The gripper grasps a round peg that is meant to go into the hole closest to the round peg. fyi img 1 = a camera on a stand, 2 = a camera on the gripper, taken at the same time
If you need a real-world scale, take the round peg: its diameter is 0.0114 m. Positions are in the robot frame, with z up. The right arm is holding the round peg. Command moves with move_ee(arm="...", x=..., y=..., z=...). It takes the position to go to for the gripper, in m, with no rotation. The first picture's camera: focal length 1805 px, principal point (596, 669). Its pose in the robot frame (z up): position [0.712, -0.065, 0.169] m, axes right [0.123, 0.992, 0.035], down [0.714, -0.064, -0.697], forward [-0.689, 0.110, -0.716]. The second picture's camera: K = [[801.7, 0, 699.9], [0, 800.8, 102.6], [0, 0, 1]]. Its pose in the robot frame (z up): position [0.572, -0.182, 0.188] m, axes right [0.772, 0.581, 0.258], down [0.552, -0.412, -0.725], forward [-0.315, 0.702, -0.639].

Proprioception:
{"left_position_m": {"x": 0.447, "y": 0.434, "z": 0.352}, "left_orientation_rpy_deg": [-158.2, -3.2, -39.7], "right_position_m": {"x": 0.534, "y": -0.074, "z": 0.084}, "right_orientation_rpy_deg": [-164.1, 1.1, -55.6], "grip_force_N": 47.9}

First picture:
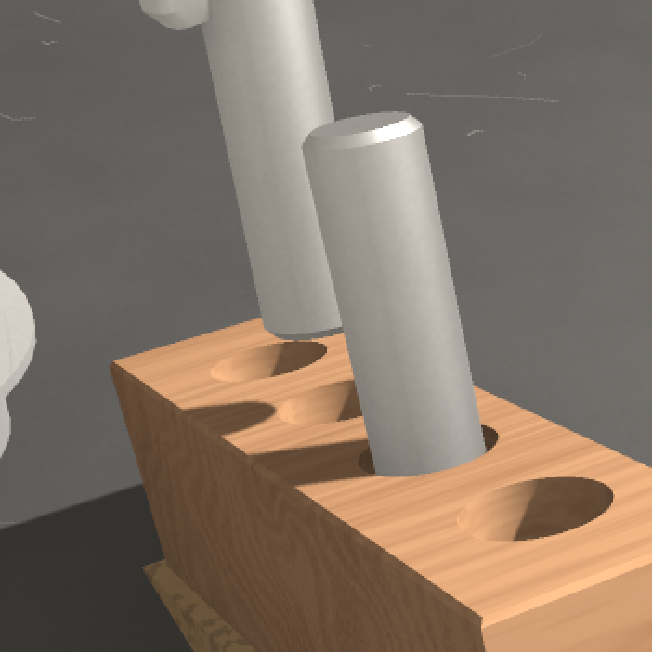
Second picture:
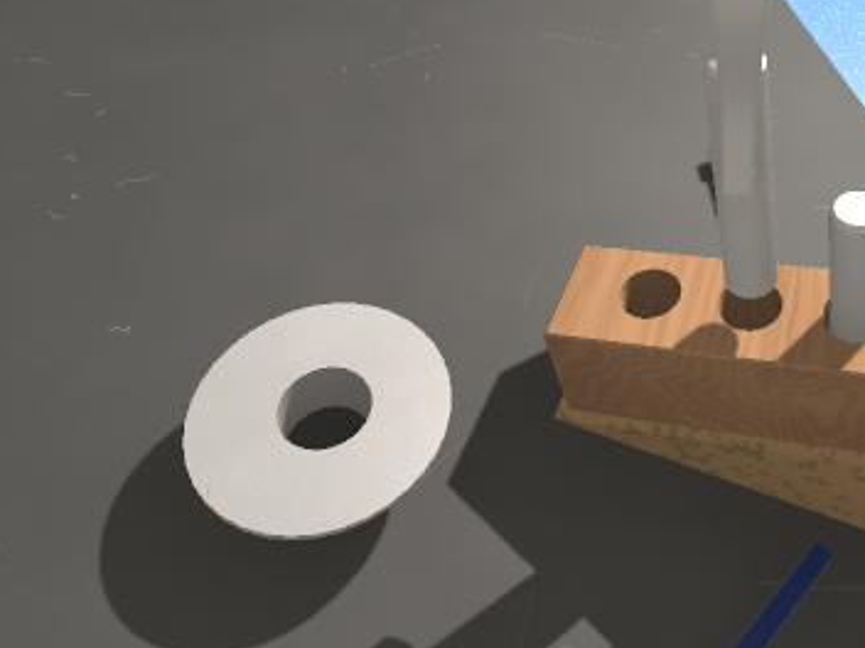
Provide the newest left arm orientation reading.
[-158.2, -3.2, -39.7]

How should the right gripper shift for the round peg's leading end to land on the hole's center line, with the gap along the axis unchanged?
move_ee(arm="right", x=0.533, y=-0.073, z=0.084)
